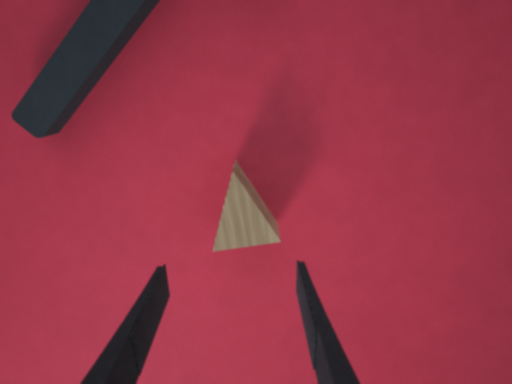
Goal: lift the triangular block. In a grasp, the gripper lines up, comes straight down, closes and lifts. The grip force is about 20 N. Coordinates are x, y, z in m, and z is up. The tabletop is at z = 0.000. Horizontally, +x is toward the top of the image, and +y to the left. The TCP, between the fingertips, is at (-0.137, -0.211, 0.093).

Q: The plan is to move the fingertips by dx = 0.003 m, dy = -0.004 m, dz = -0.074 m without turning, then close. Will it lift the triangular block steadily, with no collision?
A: Yes.

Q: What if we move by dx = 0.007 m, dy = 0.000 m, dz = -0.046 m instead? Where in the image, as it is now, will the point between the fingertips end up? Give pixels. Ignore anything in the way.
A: (236, 218)

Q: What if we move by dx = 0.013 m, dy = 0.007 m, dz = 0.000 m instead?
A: (215, 251)
